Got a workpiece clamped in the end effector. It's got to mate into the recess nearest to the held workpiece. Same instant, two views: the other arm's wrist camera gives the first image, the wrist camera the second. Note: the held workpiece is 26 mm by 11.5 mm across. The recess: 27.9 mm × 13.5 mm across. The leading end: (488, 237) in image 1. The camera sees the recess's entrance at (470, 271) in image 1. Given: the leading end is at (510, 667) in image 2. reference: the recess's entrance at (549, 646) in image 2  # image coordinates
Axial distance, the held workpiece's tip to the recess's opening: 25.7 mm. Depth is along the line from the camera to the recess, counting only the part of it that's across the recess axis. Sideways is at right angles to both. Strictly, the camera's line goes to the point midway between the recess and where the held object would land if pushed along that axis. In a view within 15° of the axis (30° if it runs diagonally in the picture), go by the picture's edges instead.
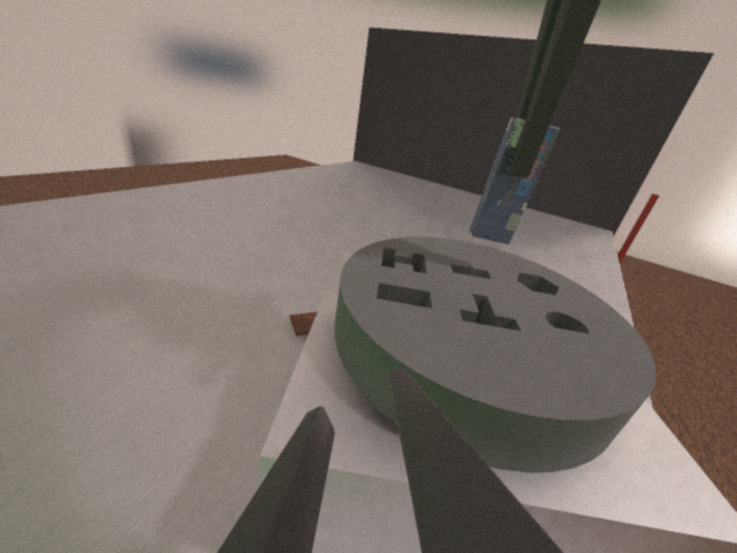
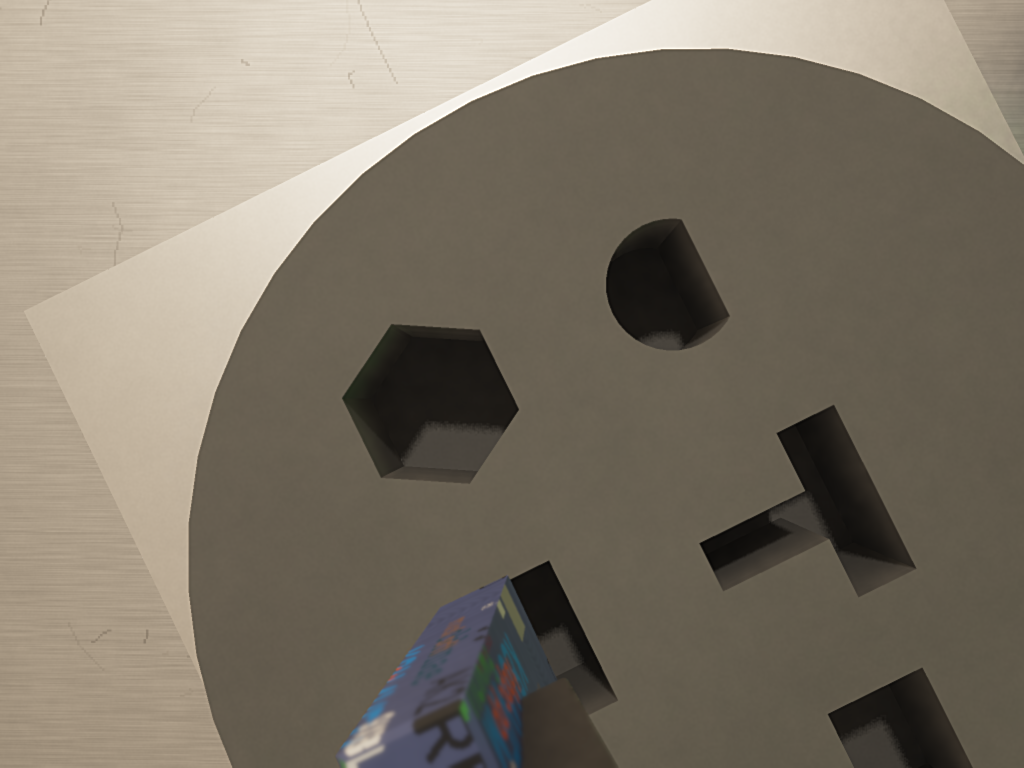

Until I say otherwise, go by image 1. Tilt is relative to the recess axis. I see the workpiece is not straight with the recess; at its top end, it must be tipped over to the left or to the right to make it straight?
It must be tipped to the left.

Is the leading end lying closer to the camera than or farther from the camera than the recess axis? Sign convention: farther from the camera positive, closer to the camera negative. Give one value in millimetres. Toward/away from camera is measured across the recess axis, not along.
6.2

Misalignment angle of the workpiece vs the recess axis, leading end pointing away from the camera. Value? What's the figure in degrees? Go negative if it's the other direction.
-1.3

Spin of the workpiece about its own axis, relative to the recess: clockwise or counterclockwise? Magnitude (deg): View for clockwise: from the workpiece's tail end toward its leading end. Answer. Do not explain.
clockwise, 0.7 degrees

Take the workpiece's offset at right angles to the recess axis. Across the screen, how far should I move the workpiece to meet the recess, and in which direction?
4.0 mm to the left

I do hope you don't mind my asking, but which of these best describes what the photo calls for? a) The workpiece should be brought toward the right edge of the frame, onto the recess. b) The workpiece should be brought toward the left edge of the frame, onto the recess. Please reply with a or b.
b
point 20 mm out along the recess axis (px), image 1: (479, 246)
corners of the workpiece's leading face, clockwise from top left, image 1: (470, 231), (503, 239), (507, 244), (472, 236)
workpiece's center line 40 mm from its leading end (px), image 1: (511, 180)
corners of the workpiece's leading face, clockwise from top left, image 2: (447, 608), (505, 580), (575, 727), (515, 755)
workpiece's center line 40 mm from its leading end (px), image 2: (495, 747)
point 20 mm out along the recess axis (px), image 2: (552, 677)
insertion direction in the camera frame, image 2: [0.01, 0.02, 1.00]
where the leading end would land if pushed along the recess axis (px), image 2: (512, 629)
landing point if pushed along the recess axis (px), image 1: (477, 270)
